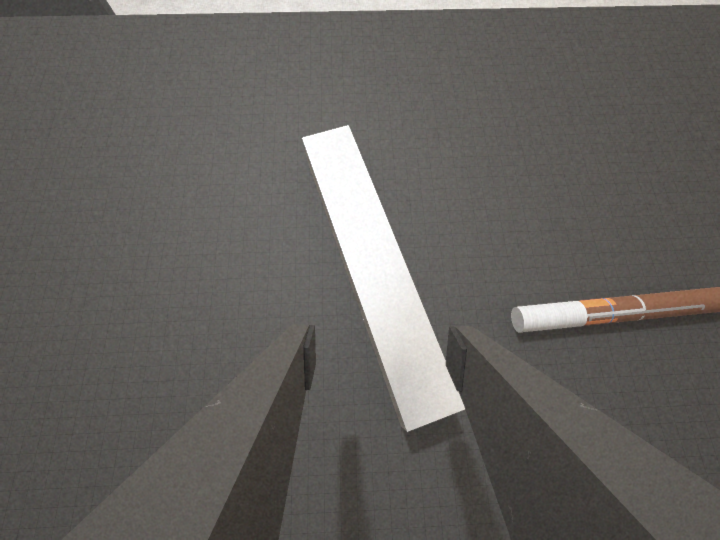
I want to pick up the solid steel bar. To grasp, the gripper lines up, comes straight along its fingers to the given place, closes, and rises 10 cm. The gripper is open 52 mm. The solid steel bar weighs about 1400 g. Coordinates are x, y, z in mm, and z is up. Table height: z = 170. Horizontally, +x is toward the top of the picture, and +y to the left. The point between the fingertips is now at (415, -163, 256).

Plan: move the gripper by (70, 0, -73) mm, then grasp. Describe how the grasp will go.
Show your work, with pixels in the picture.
Open fingertips: (332, 248) and (411, 249)
Their height above the table: 13 mm
Way in: clear.
The fingers overlap it by 23 mm from their tips.
Width at the pads: 44 mm
Once gripped, the pads press on it about 20° from head-on.
Weight: about 1400 g
Center of mass: (372, 263)
That's more twist than the pads can resist.
Answer: It swings in the fingers, since they grip too far from its center of mass.

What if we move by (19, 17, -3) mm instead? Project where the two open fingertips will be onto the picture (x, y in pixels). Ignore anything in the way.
(278, 299) and (402, 300)

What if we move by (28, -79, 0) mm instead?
(504, 276) and (625, 278)

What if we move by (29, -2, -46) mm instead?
(331, 300) and (425, 301)

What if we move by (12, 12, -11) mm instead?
(291, 319) and (410, 321)

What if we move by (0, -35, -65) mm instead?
(388, 357) and (478, 358)

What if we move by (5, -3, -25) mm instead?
(328, 338) and (439, 339)

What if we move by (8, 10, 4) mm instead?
(290, 323) and (423, 325)
